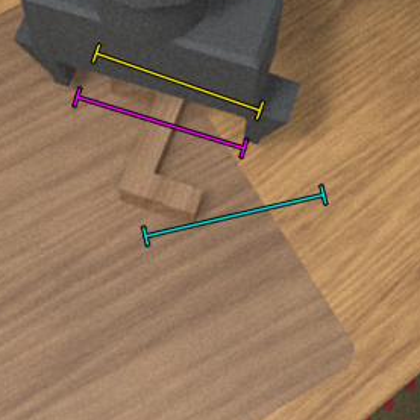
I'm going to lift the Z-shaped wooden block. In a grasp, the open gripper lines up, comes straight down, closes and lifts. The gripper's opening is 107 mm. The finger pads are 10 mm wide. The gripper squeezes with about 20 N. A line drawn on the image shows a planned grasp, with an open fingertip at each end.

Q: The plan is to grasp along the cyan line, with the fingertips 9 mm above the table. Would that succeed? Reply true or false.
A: false
